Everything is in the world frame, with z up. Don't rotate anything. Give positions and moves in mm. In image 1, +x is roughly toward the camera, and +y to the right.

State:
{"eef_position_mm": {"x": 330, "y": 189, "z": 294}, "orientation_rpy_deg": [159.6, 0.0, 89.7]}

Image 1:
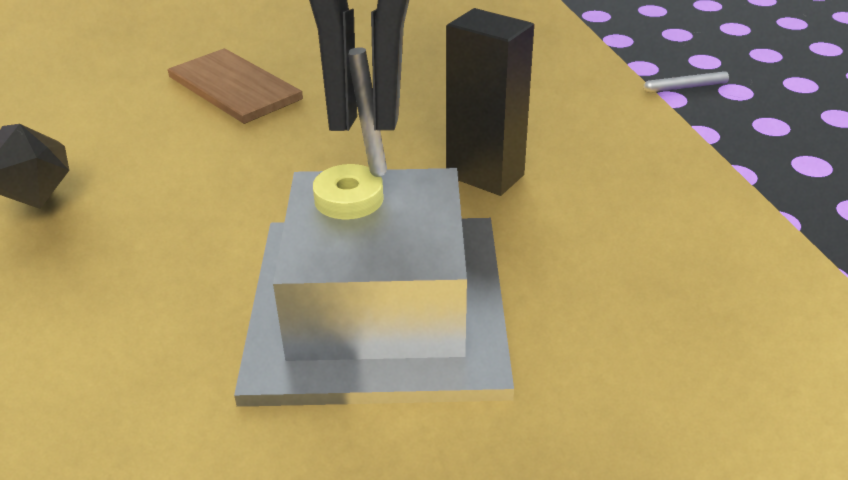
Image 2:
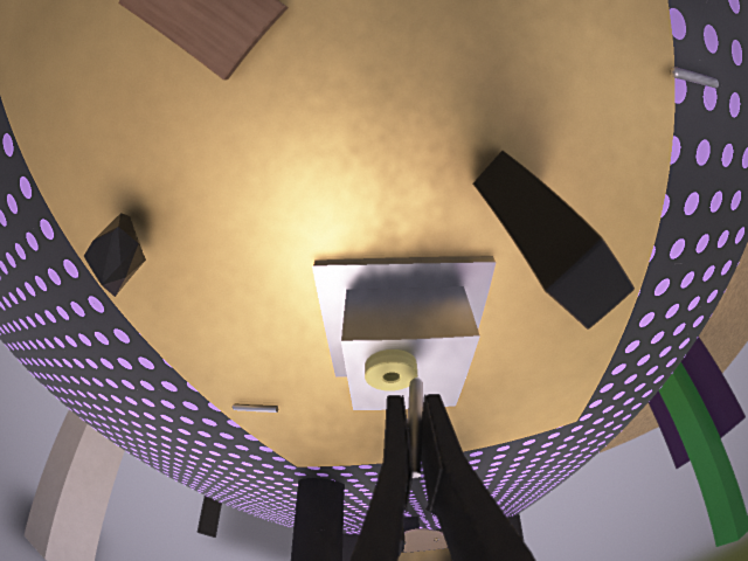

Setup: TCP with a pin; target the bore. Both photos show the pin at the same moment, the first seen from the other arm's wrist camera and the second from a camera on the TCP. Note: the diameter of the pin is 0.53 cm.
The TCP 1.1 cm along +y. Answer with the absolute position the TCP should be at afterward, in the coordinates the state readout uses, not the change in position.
{"x": 330, "y": 200, "z": 294}
